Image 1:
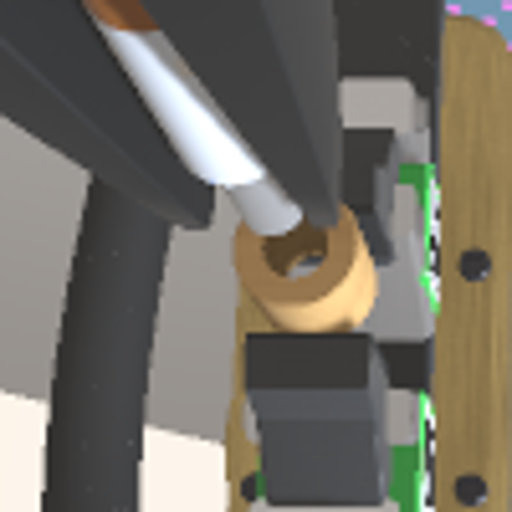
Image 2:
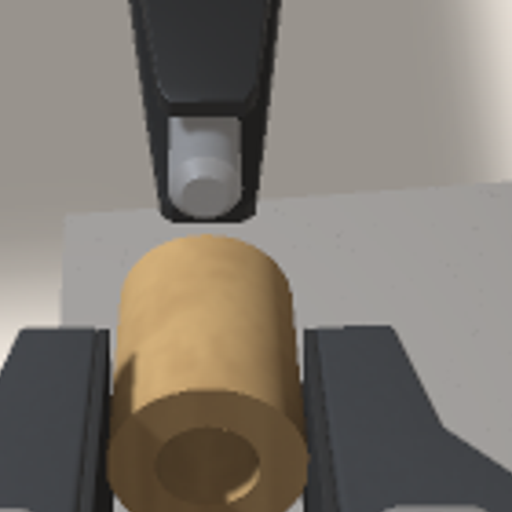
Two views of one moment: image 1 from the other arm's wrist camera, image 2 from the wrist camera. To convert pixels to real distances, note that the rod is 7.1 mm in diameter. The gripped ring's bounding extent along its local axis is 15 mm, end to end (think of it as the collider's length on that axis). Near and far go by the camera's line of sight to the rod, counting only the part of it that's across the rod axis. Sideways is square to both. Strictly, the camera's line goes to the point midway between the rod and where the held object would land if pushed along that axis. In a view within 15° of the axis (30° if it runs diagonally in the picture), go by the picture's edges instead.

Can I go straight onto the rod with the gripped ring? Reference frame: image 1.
Yes. It's lined up and straight, so guide it straight on.
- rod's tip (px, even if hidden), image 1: [274, 207]
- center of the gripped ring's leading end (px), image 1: [295, 245]
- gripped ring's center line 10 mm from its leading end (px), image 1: [310, 273]
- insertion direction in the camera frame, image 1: [0.00, -0.22, -0.97]
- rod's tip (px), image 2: [205, 197]
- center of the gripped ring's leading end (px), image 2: [206, 302]
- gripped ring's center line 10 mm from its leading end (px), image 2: [207, 407]
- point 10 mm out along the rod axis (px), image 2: [205, 279]
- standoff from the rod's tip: 0.0124 m
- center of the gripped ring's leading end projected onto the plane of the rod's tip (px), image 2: [205, 197]
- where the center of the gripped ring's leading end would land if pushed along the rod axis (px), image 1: [274, 207]
